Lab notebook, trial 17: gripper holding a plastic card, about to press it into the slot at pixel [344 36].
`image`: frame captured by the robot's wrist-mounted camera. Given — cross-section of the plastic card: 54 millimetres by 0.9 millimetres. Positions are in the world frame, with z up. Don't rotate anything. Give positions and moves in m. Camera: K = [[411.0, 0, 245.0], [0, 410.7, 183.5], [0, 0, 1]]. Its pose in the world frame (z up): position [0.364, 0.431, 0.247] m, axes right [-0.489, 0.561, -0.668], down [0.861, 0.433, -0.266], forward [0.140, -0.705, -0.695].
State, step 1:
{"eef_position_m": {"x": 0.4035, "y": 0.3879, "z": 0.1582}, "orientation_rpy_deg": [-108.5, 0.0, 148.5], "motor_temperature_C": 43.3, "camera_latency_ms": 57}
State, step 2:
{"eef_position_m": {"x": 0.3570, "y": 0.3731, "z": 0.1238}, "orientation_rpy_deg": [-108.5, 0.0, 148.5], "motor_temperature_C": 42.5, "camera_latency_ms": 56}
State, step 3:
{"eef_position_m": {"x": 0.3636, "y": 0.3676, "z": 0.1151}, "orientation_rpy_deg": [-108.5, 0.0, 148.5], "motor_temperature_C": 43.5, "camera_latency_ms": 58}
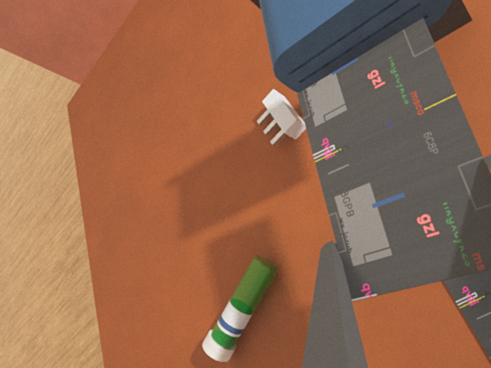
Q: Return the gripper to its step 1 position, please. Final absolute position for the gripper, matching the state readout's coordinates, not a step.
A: {"x": 0.4035, "y": 0.3879, "z": 0.1582}
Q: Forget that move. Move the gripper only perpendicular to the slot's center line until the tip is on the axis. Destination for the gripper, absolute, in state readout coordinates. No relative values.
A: {"x": 0.3634, "y": 0.3678, "z": 0.1189}
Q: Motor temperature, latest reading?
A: 43.5 C
